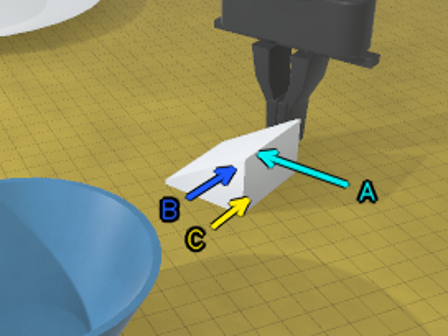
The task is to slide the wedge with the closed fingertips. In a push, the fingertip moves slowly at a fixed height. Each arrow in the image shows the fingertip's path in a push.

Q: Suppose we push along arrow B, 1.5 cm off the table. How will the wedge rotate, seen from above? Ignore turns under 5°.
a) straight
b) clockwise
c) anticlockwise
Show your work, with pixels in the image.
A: The push goes from (189, 197) to (232, 169).
In the image, it goes mostly right.
The center of mass is at (243, 164). Projected to the push's height, it's at (243, 159).
The push's line passes through the center of mass.
Pushing right, through the center of mass, slides it with almost no turn.
Answer: a
